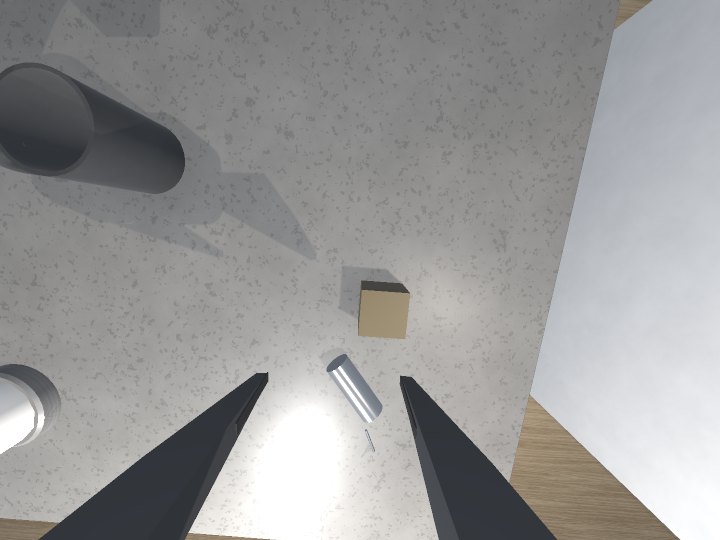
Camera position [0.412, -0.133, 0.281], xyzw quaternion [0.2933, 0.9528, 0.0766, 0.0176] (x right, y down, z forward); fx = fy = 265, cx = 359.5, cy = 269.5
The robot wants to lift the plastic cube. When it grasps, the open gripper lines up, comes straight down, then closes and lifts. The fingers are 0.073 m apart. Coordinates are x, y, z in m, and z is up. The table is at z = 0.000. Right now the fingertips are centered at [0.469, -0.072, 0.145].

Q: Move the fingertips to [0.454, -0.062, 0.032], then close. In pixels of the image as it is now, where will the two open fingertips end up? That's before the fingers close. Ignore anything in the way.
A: [324, 312] and [399, 314]

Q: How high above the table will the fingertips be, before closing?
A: 0.032 m

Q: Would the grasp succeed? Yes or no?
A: No

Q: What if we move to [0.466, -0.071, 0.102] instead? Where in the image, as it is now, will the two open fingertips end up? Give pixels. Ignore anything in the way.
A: [291, 342] and [394, 345]

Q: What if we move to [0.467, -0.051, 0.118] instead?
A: [302, 377] and [412, 380]

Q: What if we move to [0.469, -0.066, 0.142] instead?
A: [275, 381] and [404, 384]

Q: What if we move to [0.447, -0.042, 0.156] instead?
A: [330, 409] and [469, 412]

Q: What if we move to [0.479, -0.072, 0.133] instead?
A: [261, 374] and [383, 377]

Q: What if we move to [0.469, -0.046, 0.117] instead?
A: [305, 382] and [414, 385]

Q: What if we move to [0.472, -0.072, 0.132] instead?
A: [271, 367] and [392, 370]

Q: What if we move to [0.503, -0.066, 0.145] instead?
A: [226, 415] and [355, 418]
